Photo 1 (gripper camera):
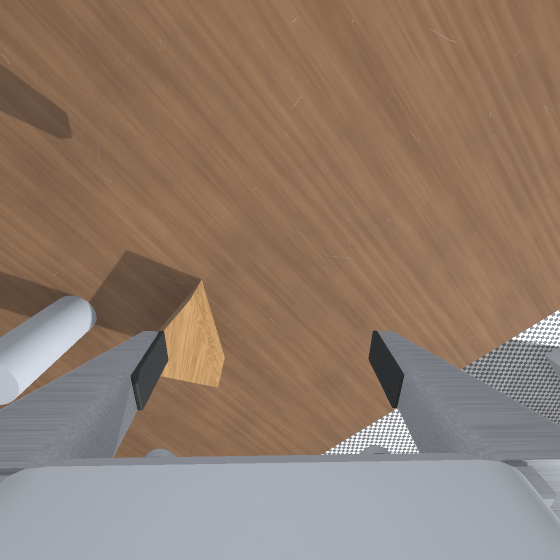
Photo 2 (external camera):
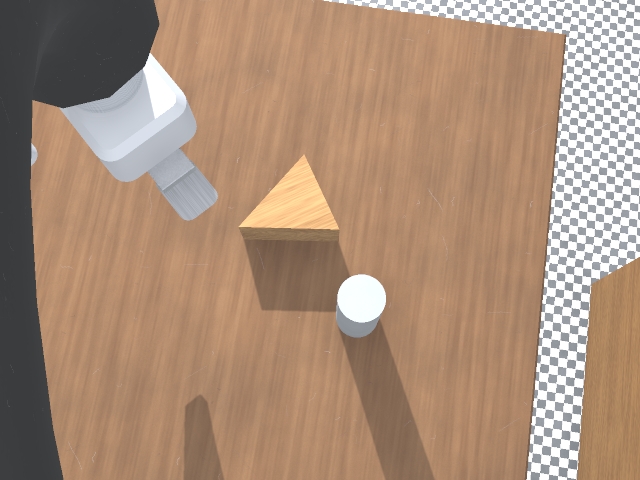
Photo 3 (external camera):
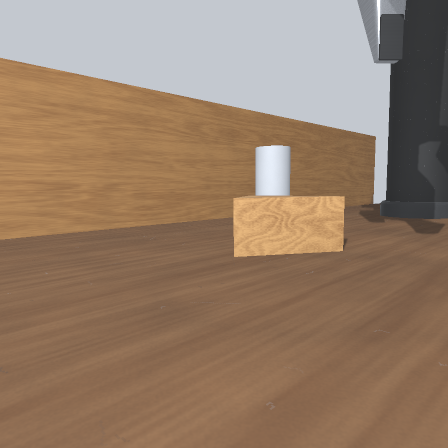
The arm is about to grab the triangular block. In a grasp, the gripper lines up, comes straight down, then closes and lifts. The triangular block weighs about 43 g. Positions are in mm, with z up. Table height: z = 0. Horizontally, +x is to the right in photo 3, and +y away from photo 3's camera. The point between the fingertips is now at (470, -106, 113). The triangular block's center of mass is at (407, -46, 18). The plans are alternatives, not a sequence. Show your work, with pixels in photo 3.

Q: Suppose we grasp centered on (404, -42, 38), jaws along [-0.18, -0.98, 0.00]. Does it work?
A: Open fingertips: (267, 192) and (272, 190)
Their height above the table: 38 mm
Way in: clear.
Between the pads: nothing. They close 3 mm short of it.
Answer: No

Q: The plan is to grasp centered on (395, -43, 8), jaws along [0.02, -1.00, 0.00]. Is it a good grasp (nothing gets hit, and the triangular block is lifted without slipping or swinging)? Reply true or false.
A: Open fingertips: (251, 229) and (265, 245)
Their height above the table: 8 mm
Way in: clear.
The fingers overlap it by 27 mm from their tips.
Width at the pads: 58 mm
Once gripped, the pads press on it about 5° from head-on.
Weight: about 43 g
Center of mass: (275, 222), 16 mm horizontally from the middle of where it's gripped
The pads can hold that.
Answer: true

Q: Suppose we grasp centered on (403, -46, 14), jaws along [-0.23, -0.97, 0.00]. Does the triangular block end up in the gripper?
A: Open fingertips: (263, 235) and (274, 222)
Their height above the table: 14 mm
Way in: clear.
The fingers overlap it by 21 mm from their tips.
Width at the pads: 50 mm
Once gripped, the pads press on it about 25° from head-on.
Weight: about 43 g
Center of mass: (275, 222), 3 mm horizontally from the middle of where it's gripped
The pads can hold that.
Answer: Yes
